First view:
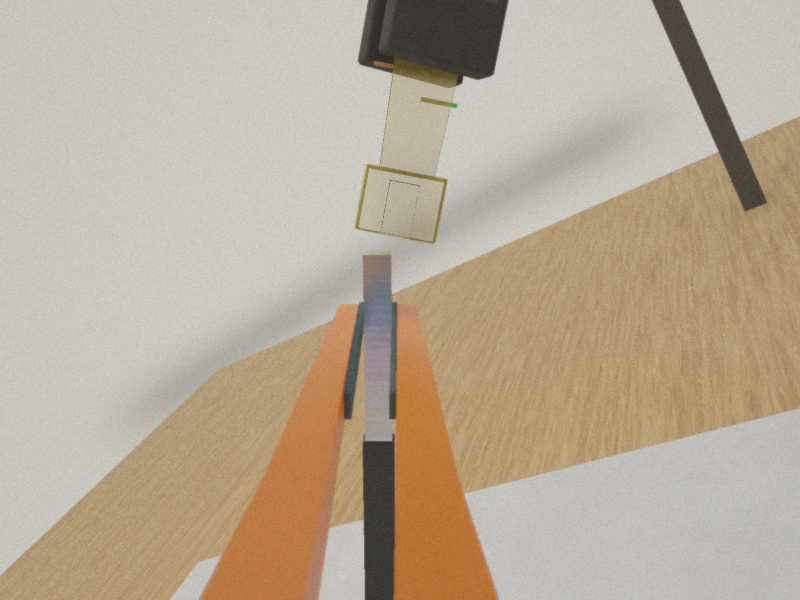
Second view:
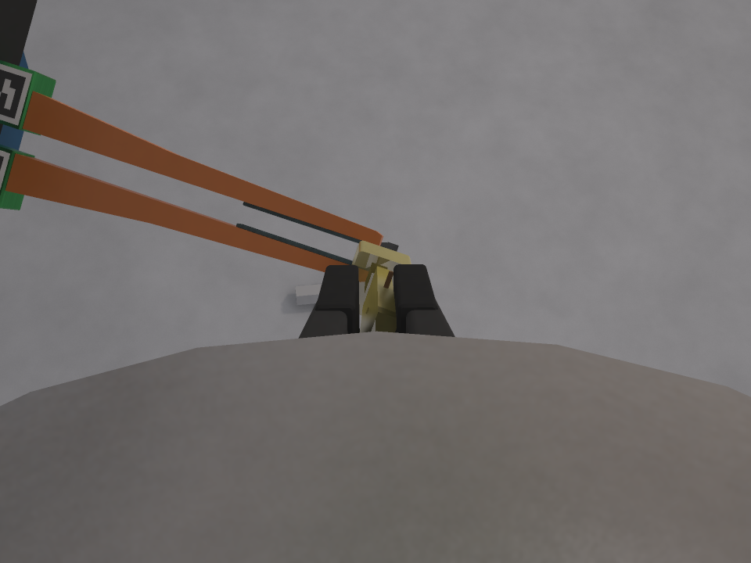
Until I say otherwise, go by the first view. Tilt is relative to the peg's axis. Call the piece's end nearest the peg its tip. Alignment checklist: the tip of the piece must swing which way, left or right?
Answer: right
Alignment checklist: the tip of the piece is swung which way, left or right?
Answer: left
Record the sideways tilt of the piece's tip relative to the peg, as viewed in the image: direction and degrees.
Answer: Left, 11°
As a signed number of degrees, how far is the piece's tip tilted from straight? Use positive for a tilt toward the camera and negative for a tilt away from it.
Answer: +8°
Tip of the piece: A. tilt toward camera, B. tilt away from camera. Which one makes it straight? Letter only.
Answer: B
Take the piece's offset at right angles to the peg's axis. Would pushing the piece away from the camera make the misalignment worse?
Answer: Yes
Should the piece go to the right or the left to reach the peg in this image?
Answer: The left
